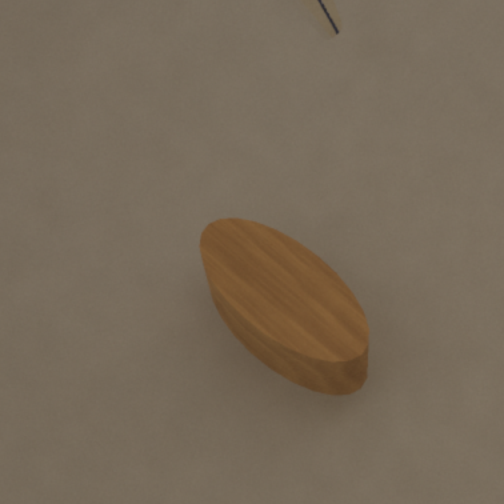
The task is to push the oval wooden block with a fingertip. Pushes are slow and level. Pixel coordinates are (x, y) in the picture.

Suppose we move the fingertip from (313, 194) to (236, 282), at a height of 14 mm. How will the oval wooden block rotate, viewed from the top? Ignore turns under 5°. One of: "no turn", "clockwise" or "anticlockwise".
anticlockwise
